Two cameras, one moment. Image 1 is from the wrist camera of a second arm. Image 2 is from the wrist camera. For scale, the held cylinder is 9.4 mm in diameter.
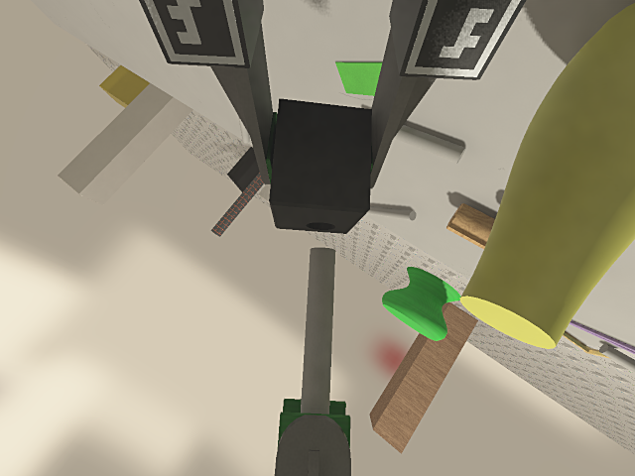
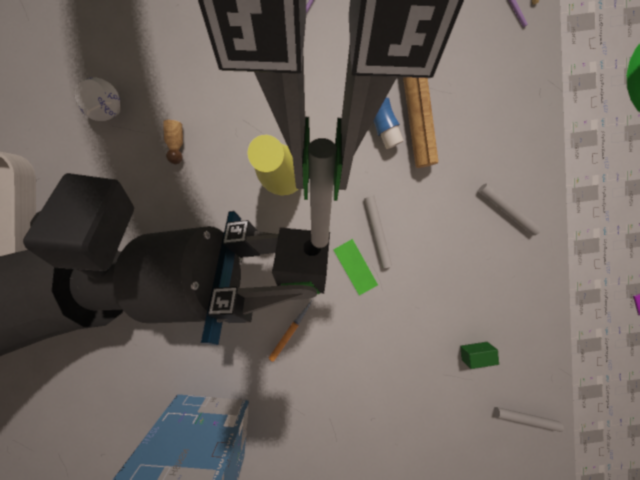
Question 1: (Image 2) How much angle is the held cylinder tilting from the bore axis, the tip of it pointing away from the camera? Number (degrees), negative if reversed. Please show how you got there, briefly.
If it were straight, the held cylinder would be seen about 27° from end-on
It's seen about 27° from end-on
Its tail end leans 27 - 27 = 0°
Answer: 0
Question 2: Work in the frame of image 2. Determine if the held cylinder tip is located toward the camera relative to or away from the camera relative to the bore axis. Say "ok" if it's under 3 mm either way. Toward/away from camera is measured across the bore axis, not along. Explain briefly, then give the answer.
Image 2: tip at (319, 239), bore at (312, 247)
Image 1: tip at (322, 249), bore at (320, 226)
Let g be the gap along the axis, d the offset away from image 2's camera, and s the offset to the right in image 2
s ≈ 4.3 mm
In image 2 it looks 4.3 mm out along the axis: 0.43 g + 0.9 d - 0.03 s = 4.3
In image 1 it looks 8.5 mm out along the axis: 0.97 g + 0.24 s = 8.5
Solving: g = 7.7 mm, d = 1.2 mm
Answer: ok
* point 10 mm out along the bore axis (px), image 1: (319, 254)
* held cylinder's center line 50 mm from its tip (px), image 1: (315, 400)
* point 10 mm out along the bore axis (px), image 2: (312, 239)
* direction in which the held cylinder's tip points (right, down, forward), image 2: [-0.01, 0.46, 0.89]
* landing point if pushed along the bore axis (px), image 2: (319, 245)
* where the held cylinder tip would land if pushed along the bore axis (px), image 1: (323, 229)
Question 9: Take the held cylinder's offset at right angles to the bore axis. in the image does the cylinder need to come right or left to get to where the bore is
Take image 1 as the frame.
left
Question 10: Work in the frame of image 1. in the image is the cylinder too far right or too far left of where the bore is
too far right
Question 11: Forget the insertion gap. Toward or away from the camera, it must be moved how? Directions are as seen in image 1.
Toward the camera
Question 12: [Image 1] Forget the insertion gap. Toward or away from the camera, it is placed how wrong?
Too far away from the camera
